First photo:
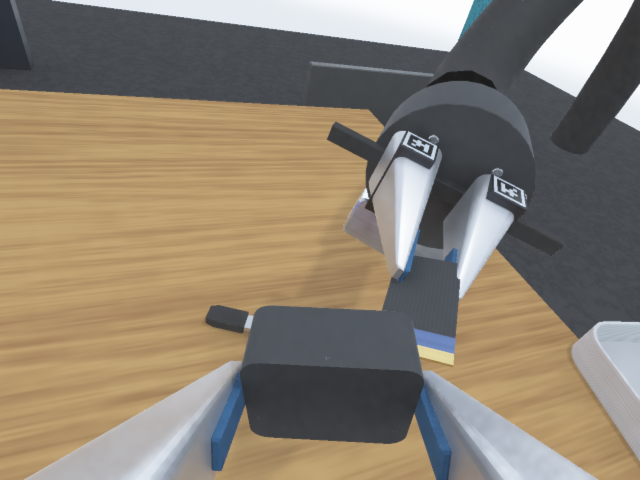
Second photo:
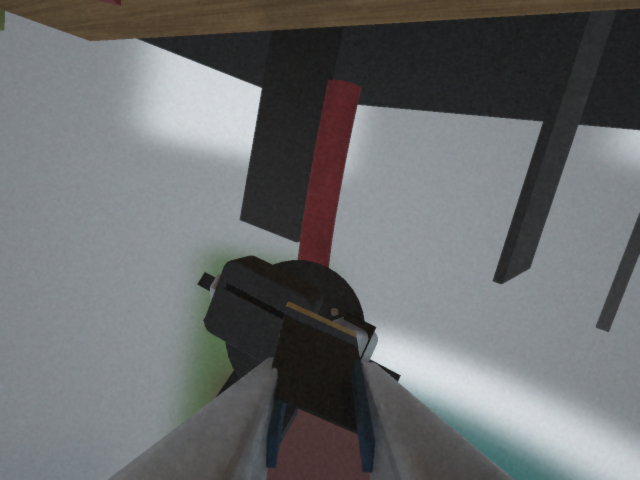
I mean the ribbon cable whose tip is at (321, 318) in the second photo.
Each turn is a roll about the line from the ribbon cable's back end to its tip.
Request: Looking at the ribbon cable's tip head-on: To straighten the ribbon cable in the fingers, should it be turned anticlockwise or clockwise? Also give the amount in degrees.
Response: clockwise, 23.1 deg

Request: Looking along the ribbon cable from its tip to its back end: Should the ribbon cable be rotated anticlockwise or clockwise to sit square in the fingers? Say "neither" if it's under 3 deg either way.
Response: clockwise
